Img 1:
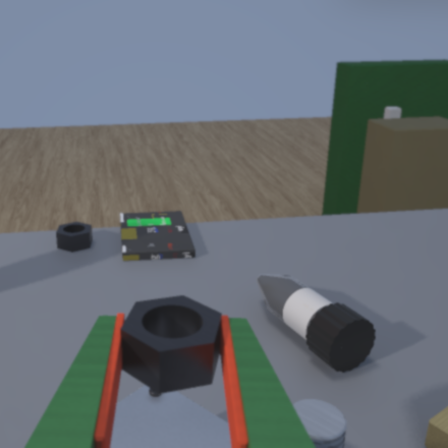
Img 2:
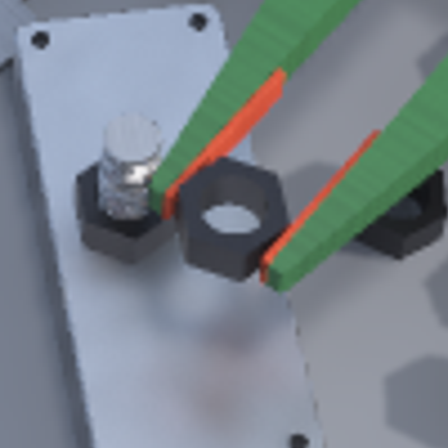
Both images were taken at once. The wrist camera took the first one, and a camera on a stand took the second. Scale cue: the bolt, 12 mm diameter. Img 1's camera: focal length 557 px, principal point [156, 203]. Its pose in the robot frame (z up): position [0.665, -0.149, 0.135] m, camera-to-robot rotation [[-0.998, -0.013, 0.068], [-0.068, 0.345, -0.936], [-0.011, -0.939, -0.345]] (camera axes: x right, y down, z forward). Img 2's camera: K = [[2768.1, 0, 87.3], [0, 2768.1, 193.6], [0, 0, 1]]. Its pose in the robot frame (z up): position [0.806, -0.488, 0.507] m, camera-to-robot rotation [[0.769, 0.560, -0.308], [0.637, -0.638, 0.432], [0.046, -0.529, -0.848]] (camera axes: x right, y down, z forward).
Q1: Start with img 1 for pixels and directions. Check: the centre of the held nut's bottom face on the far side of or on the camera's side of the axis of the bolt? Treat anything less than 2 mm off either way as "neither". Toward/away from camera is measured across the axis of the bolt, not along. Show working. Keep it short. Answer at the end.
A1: Img 1: leading end at [171, 361], bolt at [316, 417]
Img 2: leading end at [229, 233], bolt at [133, 137]
Let g be the gap along the axis, d the offset away from img 1's camera, and s the offset to the right in img 1
s ≈ -30.3 mm
In img 1 it looks 4.8 mm out along the axis: 0.77 g + 0.63 d + 0.1 s = 4.8
In img 2 it looks -16.0 mm out along the axis: 0.55 g - 0.64 d + 0.54 s = -16.0
Solving: g = 6.2 mm, d = 4.8 mm
=> far side
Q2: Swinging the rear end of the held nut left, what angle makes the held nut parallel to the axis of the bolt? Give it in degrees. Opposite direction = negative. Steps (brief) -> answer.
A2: Leading end at [171, 361]
10 mm back along its center line: [172, 321]
If it were straight, that would be at [171, 321]
The difference has a component of 0.6 px right
At about 4.76 px/mm, that's 0.6 / 4.76 = 0.1 mm
Its rear end leans asin(0.1 / 10) = 1° that way, so its leading end points left
=> 1
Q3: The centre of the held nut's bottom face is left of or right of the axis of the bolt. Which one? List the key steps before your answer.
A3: Leading end at [171, 361], bolt at [316, 417]
Gap along the axis ≈ 6.2 mm
Pushed straight on, it lands at [171, 385]
Its miss has a component of 146.3 px left
Scale that way ≈ 4.84 px/mm
Offset = 146.3 / 4.84 = 30.2 mm
=> left
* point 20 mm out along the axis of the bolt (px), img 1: [326, 331]
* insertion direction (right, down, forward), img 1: [0.01, 0.94, 0.34]
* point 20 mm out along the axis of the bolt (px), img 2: [139, 80]
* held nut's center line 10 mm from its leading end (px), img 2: [233, 205]
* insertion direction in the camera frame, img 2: [-0.05, 0.53, 0.85]
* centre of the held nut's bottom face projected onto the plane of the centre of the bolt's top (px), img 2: [226, 250]
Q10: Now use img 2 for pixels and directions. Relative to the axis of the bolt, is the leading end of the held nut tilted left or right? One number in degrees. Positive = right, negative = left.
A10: 1
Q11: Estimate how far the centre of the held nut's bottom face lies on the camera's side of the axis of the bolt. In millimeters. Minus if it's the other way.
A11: 22.5
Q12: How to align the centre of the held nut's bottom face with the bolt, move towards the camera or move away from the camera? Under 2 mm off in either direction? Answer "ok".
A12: away
